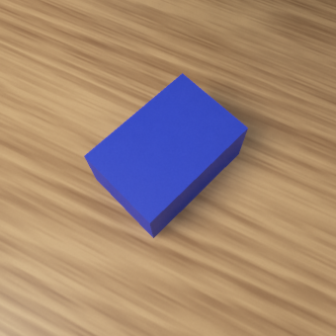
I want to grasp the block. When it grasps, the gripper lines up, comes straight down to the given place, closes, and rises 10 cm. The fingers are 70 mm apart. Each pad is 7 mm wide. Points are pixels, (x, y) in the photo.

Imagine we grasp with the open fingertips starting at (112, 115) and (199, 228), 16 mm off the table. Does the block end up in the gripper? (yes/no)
yes
